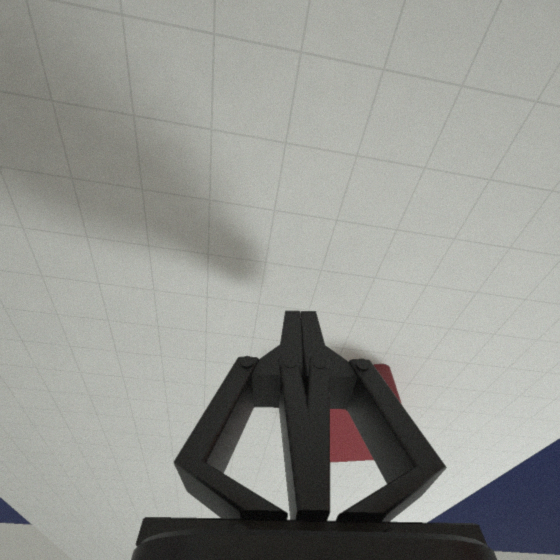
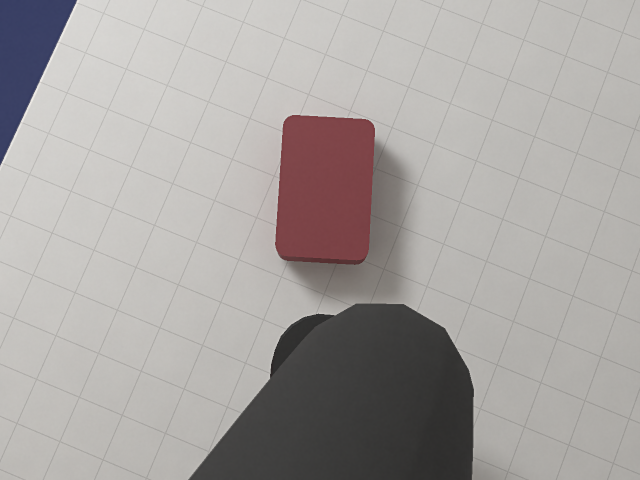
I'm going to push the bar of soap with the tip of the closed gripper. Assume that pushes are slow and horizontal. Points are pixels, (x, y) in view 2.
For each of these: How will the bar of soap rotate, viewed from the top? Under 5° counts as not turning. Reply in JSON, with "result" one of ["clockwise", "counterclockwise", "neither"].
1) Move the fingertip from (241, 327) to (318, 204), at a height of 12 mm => {"result": "neither"}
